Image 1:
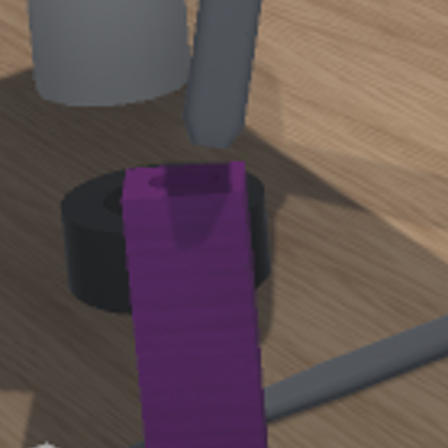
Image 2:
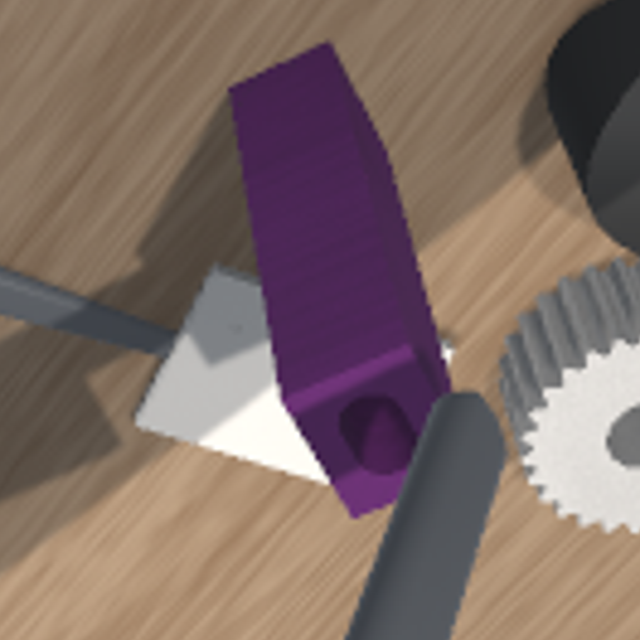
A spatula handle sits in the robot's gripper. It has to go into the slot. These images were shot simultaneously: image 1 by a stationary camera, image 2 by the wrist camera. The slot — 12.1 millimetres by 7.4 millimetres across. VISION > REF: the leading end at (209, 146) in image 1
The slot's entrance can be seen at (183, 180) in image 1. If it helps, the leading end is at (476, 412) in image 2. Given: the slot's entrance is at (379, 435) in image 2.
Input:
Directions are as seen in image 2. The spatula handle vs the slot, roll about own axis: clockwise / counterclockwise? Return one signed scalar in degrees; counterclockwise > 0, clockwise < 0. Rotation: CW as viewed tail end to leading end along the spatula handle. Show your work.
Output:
Across its leading end, its midline runs from (461, 390) to (491, 434)
Matched to the slot, that would run from (466, 388) to (486, 435)
So it's rolled about 11° counterclockwise
Answer: 11

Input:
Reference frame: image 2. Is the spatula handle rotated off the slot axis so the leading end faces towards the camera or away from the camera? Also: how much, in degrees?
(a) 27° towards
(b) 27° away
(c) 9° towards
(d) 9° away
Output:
d

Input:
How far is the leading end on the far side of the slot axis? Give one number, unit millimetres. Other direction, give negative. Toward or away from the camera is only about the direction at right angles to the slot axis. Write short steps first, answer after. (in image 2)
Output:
Image 2: leading end at (476, 412), slot at (379, 435)
Image 1: leading end at (209, 146), slot at (183, 180)
Let g be the gap along the axis, d the offset away from image 2's camera, and s the offset to the right in image 2
s ≈ 10.7 mm
In image 2 it looks -0.1 mm out along the axis: 0.64 g + 0.77 d - 0.03 s = -0.1
In image 1 it looks 5.1 mm out along the axis: 0.94 g + 0.09 d - 0.32 s = 5.1
Solving: g = 9.8 mm, d = -7.9 mm
Answer: -7.9

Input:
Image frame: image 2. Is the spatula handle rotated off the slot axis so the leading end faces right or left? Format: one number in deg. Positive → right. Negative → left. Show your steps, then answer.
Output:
Leading end at (476, 412)
30 mm back along its center line: (416, 587)
If it were straight, that would be at (533, 608)
The difference has a component of 107.8 px left
At about 10.74 px/mm, that's 107.8 / 10.74 = 10.0 mm
Its tail end leans asin(10.0 / 30) = 19° that way, so its leading end points right
Answer: 19
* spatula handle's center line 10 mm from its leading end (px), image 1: (218, 84)
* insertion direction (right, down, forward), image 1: [0.11, 0.94, 0.33]
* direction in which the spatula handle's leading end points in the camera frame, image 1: [-0.14, 0.99, 0.06]
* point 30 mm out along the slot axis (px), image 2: (421, 621)
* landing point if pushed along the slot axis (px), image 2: (460, 357)
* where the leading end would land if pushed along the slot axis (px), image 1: (214, 202)

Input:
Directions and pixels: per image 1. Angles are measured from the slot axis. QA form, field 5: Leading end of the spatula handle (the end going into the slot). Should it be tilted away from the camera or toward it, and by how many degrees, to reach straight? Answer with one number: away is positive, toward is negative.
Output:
17°

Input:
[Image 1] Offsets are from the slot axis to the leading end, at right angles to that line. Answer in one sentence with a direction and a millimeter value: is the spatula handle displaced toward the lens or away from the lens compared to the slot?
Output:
It is displaced 12.4 mm toward the lens.

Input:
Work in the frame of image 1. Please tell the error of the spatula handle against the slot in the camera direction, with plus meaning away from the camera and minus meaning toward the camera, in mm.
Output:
-12.4 mm
